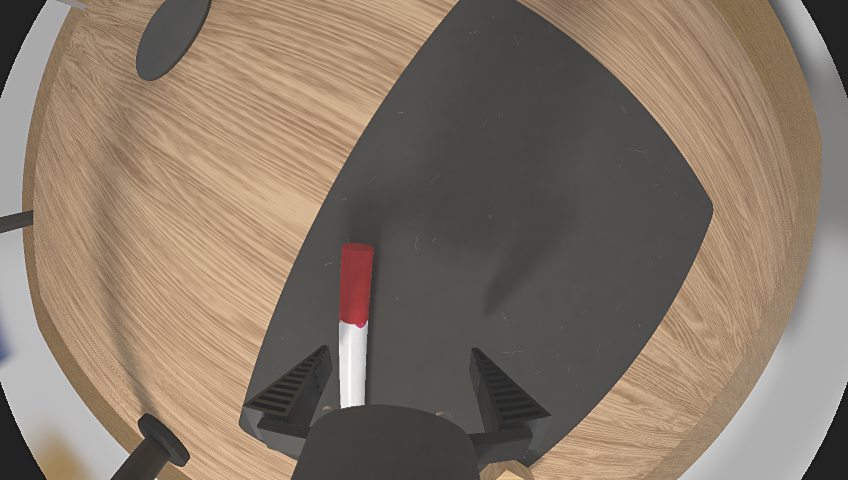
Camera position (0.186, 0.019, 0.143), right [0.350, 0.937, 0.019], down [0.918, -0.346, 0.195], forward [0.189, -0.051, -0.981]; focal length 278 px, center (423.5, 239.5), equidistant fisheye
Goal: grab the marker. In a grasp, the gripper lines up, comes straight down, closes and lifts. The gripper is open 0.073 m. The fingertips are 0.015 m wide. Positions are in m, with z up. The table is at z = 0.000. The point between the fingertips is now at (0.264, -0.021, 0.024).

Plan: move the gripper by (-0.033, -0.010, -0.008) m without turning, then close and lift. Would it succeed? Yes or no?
No

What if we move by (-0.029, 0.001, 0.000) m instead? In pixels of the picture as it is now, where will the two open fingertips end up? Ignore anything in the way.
(306, 310) and (454, 313)
